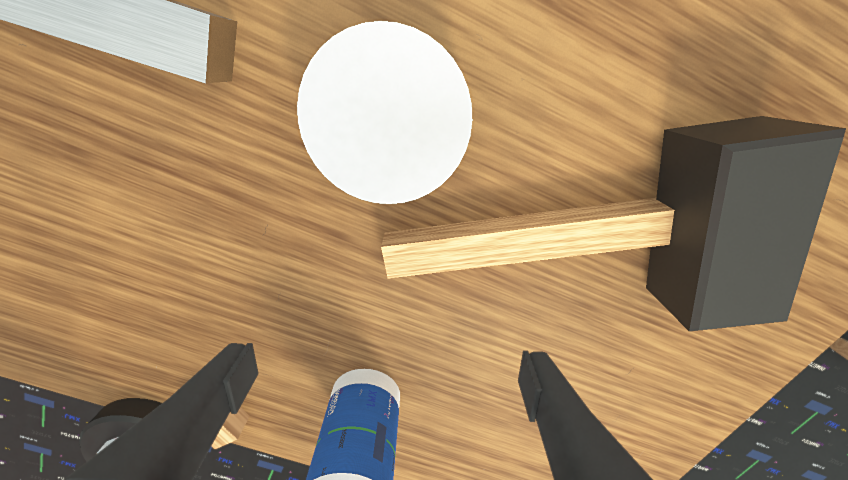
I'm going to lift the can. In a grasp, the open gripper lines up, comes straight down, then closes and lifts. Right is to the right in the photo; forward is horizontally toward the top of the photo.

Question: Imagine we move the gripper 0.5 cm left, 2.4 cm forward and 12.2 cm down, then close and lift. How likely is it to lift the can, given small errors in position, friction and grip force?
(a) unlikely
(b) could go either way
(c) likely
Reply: a

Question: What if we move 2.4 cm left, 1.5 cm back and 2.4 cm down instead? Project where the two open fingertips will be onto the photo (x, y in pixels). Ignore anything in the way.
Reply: (224, 344) and (436, 350)

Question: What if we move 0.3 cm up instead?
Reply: (253, 364) and (522, 371)

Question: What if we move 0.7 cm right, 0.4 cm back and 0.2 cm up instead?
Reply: (280, 371) and (543, 378)

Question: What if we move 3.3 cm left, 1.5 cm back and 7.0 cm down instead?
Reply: (254, 279) and (416, 284)

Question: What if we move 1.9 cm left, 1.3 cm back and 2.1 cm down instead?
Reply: (235, 344) and (451, 350)

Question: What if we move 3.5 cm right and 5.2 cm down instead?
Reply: (390, 271) and (575, 277)

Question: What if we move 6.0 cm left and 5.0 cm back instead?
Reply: (113, 469) and (335, 475)

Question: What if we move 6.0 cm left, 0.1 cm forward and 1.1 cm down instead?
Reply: (84, 330) and (326, 337)
